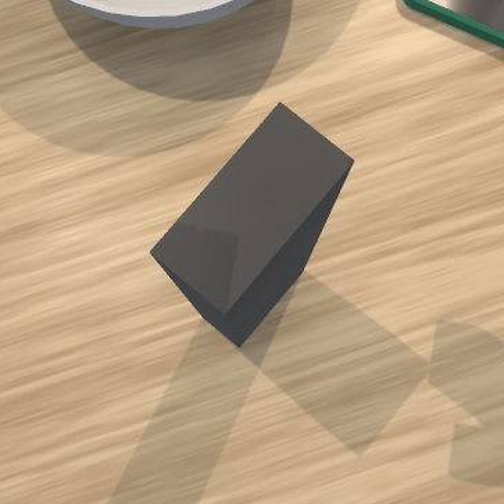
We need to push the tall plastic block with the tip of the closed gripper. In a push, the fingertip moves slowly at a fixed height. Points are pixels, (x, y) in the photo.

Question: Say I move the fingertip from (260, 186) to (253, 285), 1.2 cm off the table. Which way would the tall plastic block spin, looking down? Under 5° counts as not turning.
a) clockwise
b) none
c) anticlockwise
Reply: a
